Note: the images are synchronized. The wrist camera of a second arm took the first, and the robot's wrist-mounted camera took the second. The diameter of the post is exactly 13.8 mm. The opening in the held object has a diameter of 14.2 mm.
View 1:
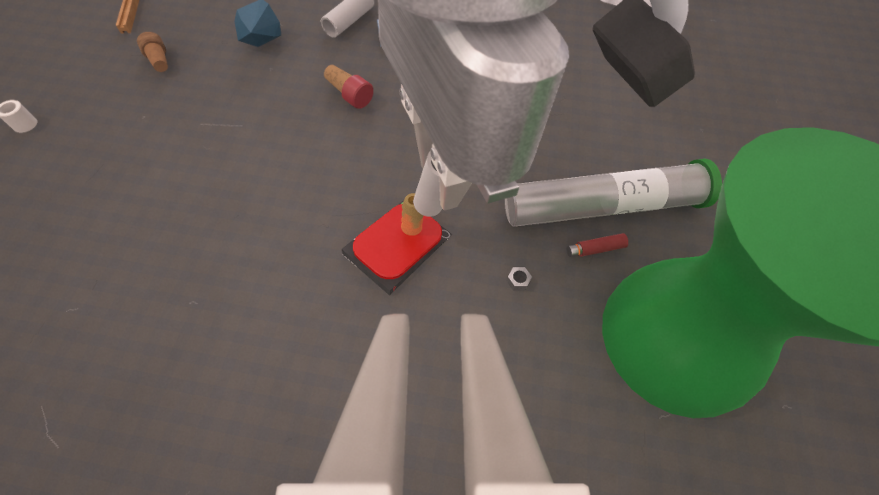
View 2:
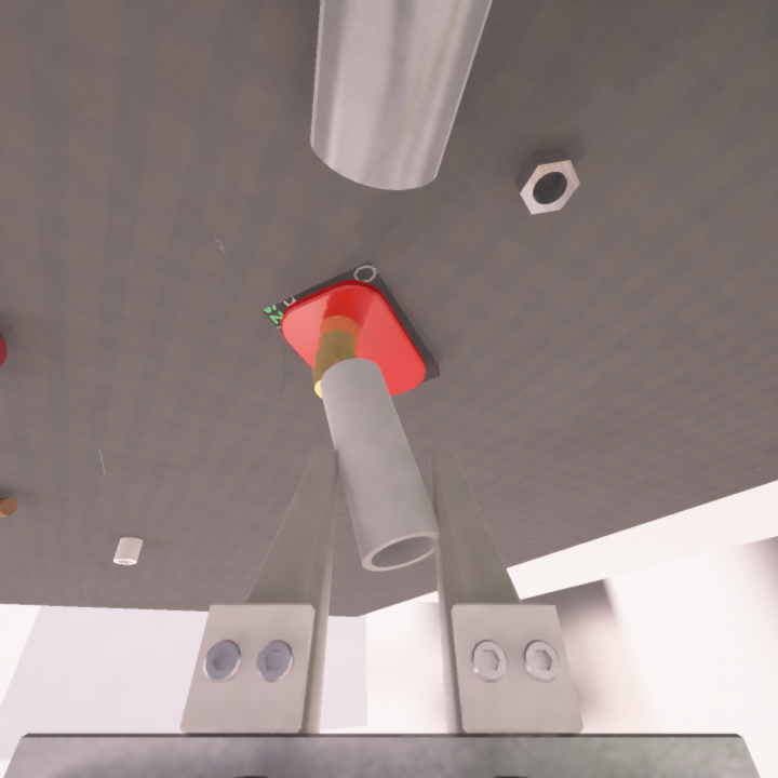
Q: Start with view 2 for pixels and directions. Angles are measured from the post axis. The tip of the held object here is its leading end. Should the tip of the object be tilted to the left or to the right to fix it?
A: The tip should be tilted to the right.
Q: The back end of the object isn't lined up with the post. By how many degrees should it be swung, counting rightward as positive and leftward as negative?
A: -16°
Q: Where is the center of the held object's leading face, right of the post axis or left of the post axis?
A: Right
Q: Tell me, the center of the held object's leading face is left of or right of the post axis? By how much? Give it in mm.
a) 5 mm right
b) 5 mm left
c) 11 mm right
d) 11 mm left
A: a
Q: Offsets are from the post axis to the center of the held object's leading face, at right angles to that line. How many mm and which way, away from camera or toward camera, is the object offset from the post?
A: 8 mm toward the camera.
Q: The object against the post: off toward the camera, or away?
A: toward the camera
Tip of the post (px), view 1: (413, 200)
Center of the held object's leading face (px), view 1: (428, 202)
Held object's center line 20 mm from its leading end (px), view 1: (434, 188)
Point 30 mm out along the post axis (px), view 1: (416, 165)
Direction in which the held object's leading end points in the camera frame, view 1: [-0.19, 0.31, 0.93]
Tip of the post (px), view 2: (332, 389)
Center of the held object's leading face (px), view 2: (351, 380)
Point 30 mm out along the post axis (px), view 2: (322, 478)
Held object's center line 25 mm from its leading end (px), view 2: (373, 452)
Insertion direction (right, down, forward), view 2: [0.00, -0.75, 0.66]
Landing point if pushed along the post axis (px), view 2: (351, 374)
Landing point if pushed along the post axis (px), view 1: (428, 205)
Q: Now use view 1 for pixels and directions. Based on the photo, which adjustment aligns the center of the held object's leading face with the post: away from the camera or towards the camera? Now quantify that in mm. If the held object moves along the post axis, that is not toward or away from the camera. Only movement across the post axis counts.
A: 3 mm away
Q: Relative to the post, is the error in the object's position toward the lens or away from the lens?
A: Toward the lens
